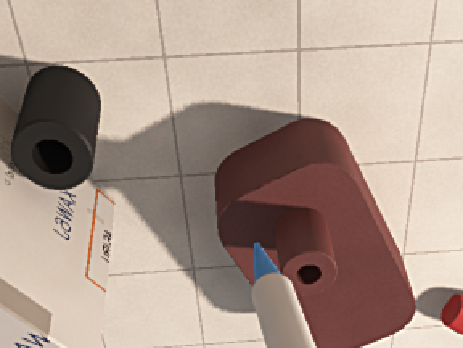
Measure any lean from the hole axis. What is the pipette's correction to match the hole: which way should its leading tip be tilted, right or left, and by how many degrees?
Right, 6 degrees
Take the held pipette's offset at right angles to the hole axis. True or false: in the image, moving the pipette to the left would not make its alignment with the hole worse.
False
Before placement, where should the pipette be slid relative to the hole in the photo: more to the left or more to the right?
It should be slid more to the right.
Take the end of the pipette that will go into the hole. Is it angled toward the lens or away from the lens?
Away from the lens
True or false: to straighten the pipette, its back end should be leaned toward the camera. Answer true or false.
false
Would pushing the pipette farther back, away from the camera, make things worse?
No
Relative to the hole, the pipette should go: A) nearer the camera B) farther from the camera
B
